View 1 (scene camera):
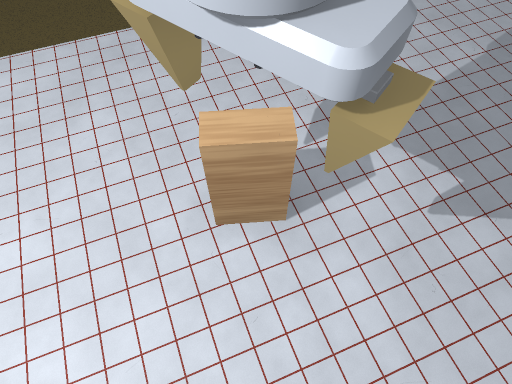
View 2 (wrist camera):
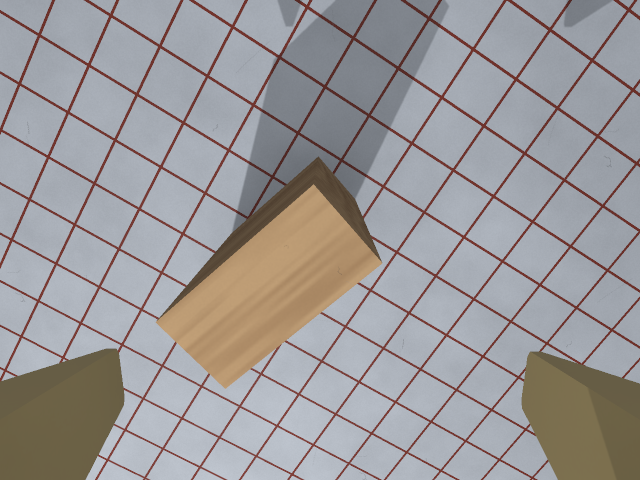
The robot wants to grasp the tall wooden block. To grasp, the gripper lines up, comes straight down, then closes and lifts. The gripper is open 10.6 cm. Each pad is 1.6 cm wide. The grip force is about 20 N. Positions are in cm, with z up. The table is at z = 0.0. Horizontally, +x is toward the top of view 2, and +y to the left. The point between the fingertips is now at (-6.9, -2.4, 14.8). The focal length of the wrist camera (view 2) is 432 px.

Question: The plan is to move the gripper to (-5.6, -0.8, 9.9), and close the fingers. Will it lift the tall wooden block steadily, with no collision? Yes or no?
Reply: Yes

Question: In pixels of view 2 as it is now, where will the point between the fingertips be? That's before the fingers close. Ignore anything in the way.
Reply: (277, 270)

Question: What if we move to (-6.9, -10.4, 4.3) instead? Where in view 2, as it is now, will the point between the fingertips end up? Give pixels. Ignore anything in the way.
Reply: (483, 259)

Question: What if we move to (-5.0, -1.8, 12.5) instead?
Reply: (302, 281)
